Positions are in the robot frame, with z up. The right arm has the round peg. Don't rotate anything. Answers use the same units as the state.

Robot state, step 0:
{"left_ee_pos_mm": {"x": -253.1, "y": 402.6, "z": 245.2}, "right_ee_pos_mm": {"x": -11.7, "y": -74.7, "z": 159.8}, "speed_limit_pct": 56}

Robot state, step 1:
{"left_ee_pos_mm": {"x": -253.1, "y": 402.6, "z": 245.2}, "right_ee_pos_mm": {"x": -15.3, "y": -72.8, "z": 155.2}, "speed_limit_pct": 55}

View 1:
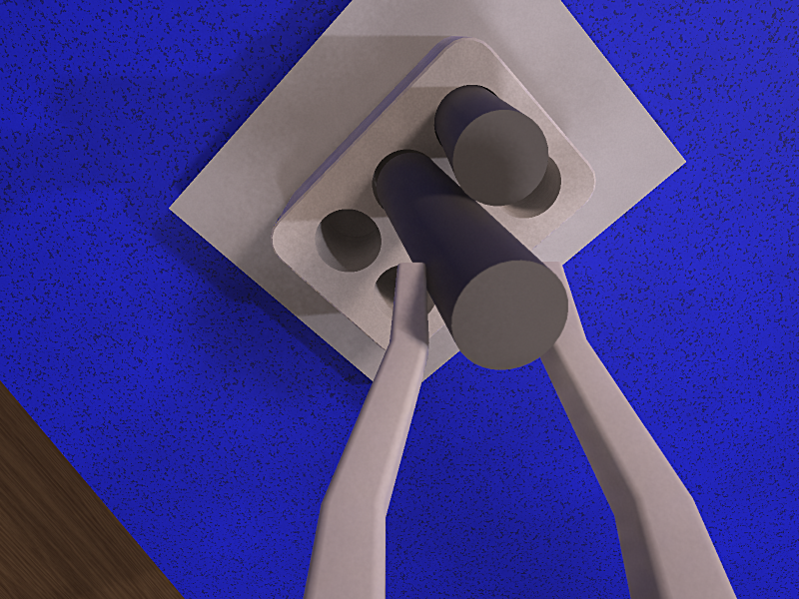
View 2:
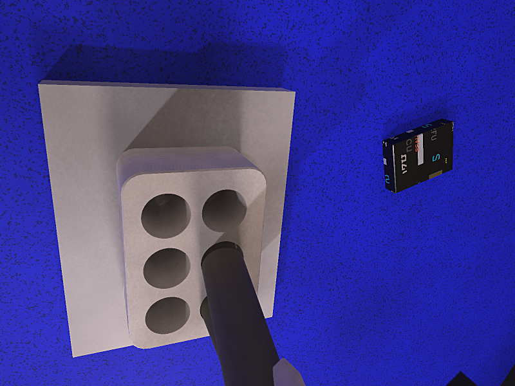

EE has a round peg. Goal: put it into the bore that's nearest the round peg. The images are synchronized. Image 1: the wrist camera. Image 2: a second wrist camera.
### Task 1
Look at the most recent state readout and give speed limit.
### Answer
55%
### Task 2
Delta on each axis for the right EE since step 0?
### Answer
{"x": -3.6, "y": 1.9, "z": -4.6}
